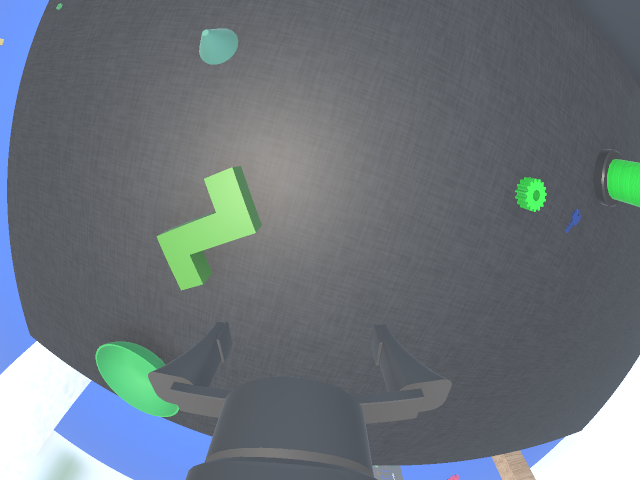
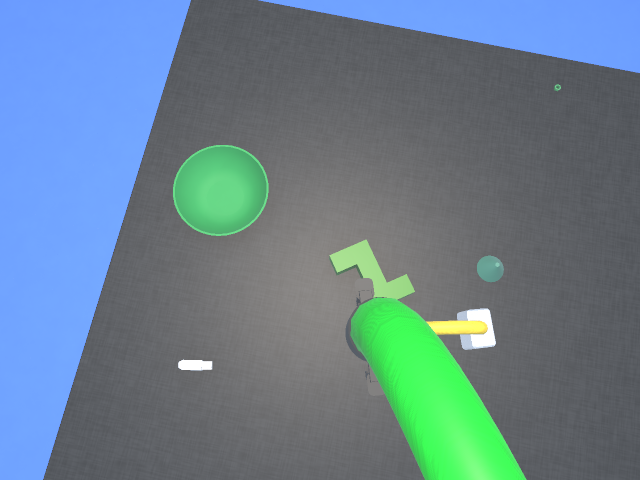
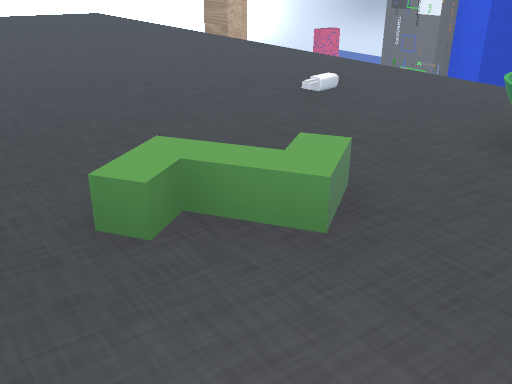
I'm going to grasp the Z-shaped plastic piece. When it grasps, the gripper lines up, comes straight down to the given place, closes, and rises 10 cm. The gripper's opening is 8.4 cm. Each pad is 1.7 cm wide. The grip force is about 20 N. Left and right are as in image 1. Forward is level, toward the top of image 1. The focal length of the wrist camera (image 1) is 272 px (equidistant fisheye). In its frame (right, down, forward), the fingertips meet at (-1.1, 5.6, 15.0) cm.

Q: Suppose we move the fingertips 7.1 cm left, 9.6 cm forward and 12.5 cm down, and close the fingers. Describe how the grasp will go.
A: A finger catches its edge, and pushes it aside.
